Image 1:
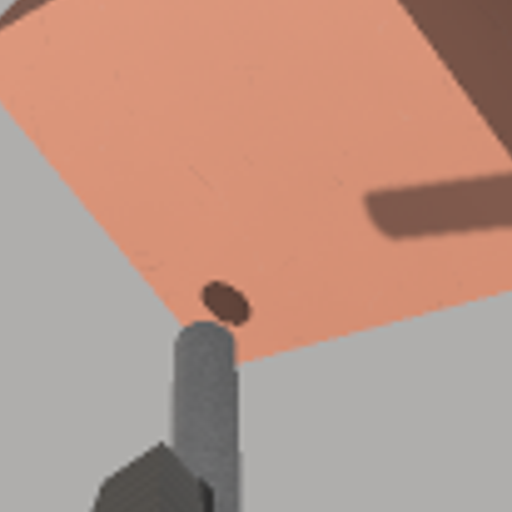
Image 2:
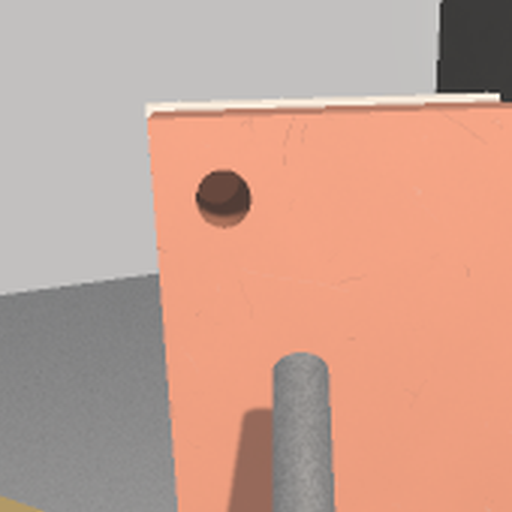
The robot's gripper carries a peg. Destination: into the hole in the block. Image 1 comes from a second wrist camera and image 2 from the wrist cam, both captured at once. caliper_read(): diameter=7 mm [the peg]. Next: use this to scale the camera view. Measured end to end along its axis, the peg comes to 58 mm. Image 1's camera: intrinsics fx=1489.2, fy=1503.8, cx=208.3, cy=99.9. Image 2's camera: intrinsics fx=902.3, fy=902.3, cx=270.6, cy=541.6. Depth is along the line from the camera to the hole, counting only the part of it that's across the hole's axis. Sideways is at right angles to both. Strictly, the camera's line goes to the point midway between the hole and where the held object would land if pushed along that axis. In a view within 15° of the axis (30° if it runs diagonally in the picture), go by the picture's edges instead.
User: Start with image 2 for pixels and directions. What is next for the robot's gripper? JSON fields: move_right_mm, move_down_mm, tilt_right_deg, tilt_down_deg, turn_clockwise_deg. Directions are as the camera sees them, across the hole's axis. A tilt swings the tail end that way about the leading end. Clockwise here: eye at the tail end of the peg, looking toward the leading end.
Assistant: {"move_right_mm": -8.2, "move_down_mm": -17.8, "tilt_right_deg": 4, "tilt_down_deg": -31, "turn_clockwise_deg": 0}
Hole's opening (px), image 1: (226, 303)
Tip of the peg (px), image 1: (205, 347)
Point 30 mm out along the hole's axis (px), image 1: (111, 473)
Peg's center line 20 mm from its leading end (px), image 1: (204, 459)
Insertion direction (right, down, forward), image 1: [0.46, -0.57, 0.68]
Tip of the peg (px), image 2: (300, 372)
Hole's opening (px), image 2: (223, 199)
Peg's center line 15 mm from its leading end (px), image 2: (302, 470)
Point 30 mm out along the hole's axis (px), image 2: (235, 232)
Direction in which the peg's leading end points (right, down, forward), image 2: [0.00, -0.85, 0.53]
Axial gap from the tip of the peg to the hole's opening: 21.6 mm
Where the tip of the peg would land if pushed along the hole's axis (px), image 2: (283, 329)
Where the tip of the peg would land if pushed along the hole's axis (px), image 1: (286, 226)
